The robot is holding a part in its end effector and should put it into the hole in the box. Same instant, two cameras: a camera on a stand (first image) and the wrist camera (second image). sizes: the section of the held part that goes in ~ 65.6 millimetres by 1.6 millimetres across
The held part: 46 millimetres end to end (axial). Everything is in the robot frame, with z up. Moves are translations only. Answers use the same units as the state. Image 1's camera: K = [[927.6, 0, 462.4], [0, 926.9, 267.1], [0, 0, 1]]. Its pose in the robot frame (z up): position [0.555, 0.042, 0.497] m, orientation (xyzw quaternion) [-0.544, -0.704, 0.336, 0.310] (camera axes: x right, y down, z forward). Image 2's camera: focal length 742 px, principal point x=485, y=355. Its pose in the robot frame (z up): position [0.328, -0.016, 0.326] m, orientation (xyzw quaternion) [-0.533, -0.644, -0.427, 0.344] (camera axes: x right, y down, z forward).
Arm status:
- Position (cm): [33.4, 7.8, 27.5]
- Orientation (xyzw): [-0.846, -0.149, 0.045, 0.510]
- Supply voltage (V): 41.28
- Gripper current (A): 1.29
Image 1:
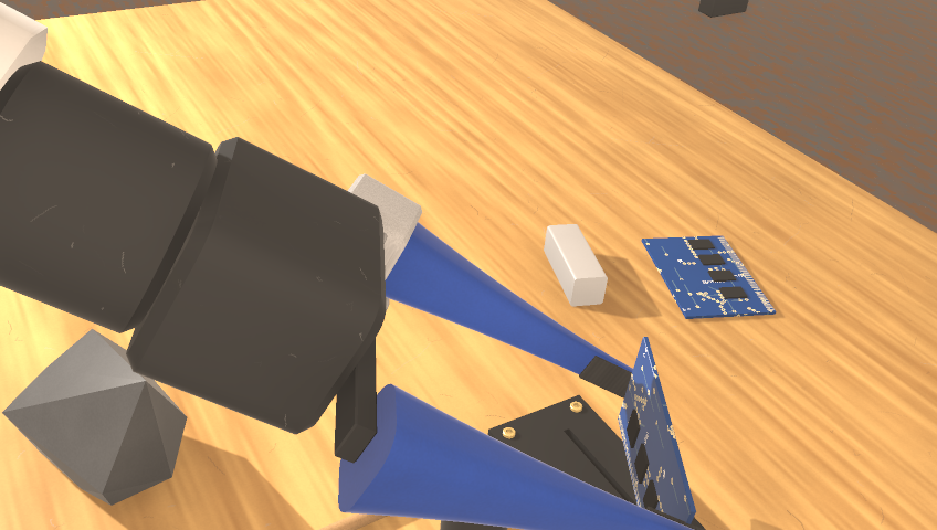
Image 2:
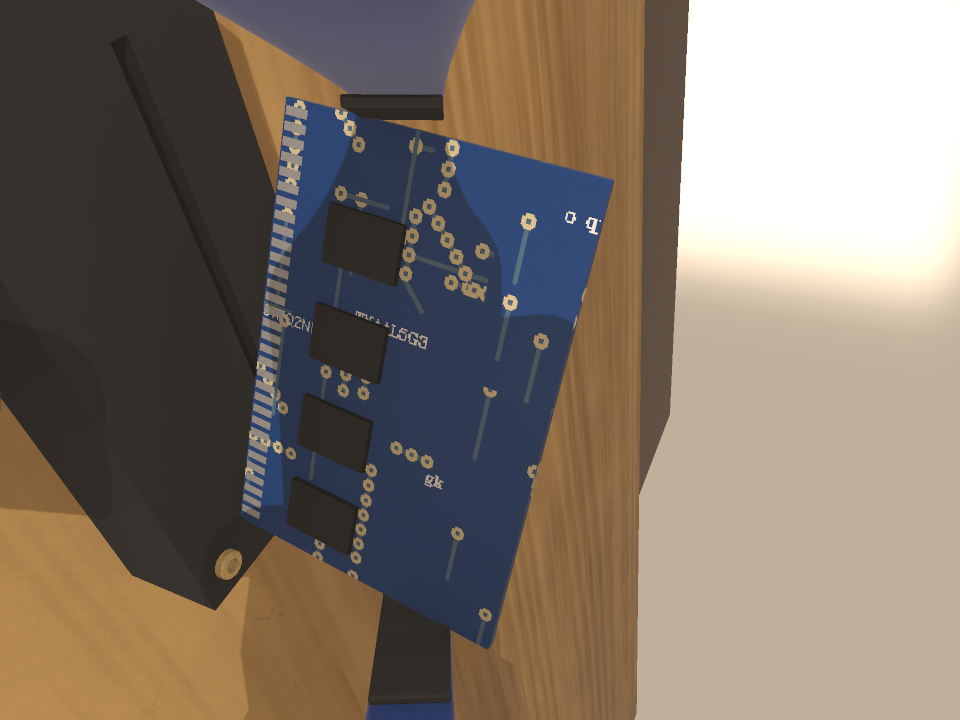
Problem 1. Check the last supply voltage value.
41.28 V
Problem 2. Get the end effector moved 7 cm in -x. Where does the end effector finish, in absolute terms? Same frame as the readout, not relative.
[26.4, 7.8, 27.5]
